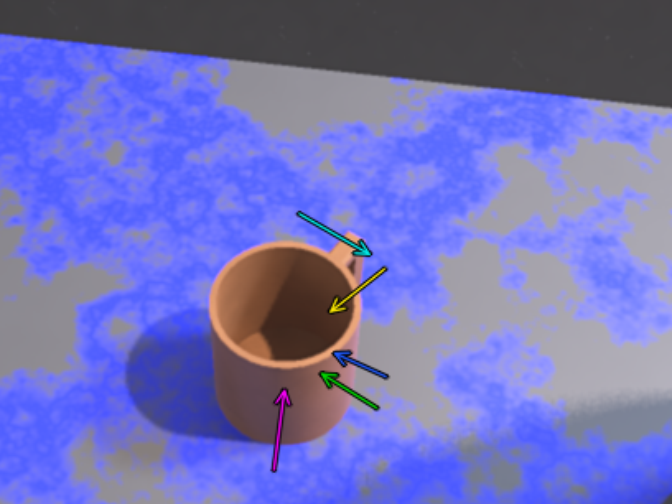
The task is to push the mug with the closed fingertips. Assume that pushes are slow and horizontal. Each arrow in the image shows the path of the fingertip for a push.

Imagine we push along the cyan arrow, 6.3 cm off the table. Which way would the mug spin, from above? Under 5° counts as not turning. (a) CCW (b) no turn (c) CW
c
